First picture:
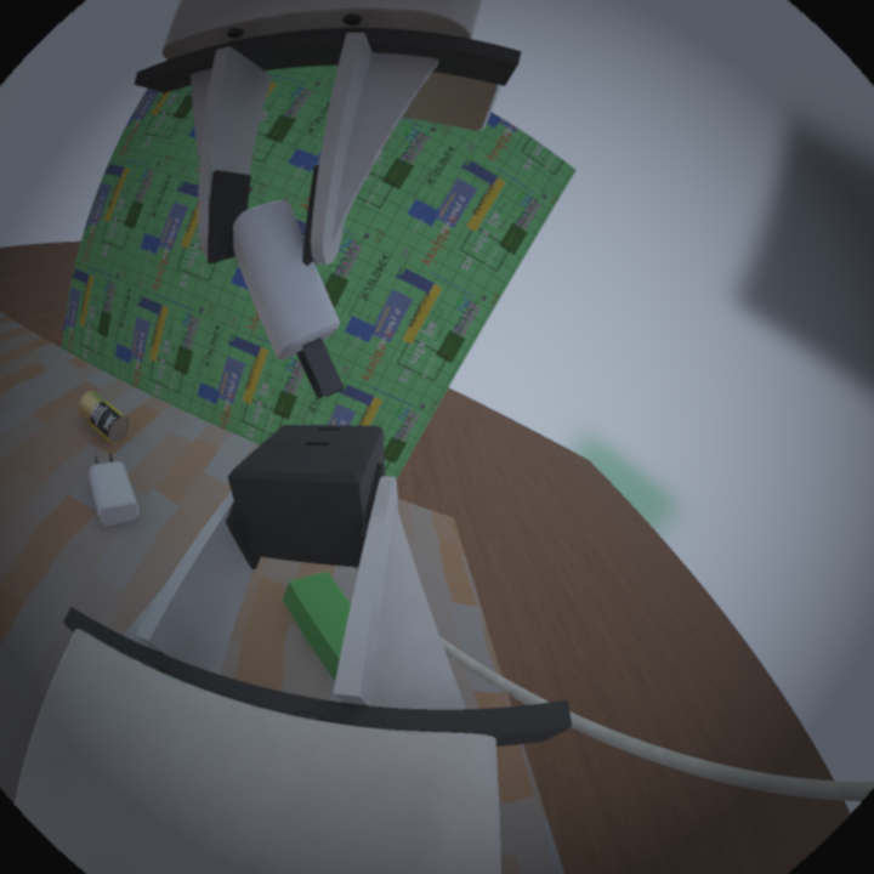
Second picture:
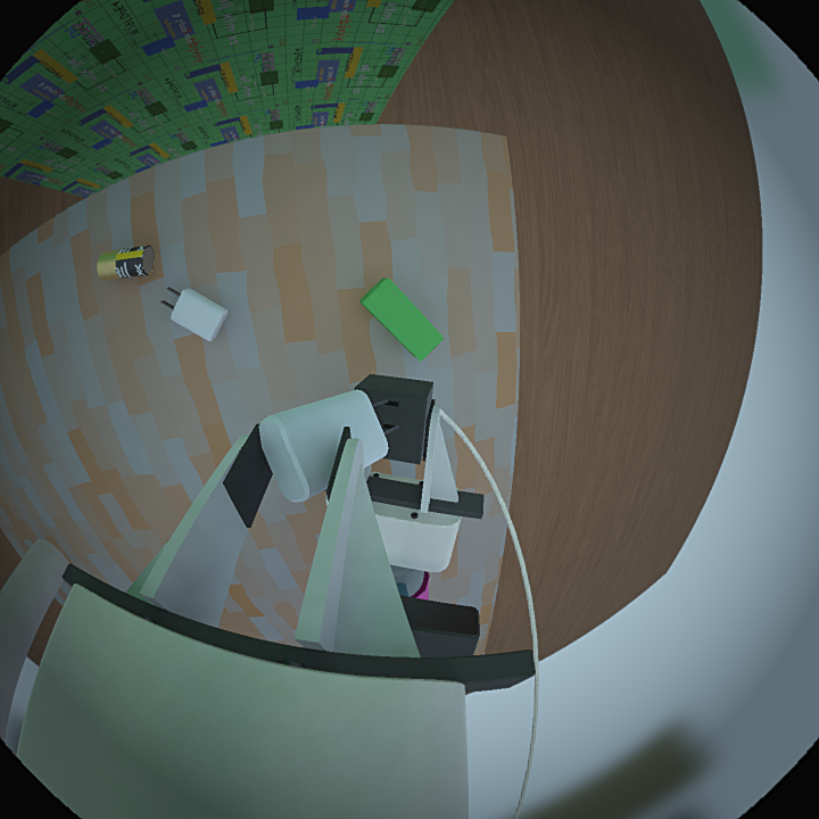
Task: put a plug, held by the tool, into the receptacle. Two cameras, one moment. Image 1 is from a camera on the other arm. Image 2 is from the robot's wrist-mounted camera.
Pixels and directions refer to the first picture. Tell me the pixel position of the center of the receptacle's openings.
(323, 436)

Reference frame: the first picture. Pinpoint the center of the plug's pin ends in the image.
(330, 393)

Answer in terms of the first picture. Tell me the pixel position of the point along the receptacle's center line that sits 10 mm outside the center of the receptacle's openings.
(320, 405)

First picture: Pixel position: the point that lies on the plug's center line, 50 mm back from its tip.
(269, 253)

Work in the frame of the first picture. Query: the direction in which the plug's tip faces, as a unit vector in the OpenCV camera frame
[0.38, 0.87, 0.30]

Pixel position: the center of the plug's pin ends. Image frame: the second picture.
(388, 415)

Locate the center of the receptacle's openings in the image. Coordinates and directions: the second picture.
(390, 415)

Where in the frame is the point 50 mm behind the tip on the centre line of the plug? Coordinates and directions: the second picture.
(303, 451)

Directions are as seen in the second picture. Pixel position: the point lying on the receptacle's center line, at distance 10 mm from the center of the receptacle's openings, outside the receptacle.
(385, 423)

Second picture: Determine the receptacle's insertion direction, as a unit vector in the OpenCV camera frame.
[0.18, -0.35, 0.92]

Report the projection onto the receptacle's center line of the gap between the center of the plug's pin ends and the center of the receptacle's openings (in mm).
12.1 mm

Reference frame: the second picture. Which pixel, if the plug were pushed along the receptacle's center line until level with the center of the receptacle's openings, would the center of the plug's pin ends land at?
(394, 406)

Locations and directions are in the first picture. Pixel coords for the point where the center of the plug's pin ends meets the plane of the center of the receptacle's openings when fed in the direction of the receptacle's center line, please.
(333, 430)

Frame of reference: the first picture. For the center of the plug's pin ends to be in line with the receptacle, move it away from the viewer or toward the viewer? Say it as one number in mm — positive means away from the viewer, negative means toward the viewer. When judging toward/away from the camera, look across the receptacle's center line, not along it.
-4.3

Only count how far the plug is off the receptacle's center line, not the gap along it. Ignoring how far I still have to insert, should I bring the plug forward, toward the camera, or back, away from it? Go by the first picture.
I should bring it forward.

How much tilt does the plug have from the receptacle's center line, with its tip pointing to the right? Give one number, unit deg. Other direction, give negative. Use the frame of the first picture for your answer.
21

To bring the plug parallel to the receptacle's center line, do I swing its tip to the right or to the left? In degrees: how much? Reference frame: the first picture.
Left, 21 degrees

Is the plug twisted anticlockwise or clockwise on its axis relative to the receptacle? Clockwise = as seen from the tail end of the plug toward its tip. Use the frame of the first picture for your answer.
Anticlockwise

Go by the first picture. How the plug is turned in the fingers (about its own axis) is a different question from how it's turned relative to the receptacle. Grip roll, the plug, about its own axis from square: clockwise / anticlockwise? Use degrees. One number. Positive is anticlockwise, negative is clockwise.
29

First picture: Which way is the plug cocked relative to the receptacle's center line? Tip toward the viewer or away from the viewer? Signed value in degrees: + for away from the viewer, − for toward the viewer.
-10

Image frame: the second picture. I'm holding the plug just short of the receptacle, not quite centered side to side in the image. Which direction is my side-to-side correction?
Leftward.

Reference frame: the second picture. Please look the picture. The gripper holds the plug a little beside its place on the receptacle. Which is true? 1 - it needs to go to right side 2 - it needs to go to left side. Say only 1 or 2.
2
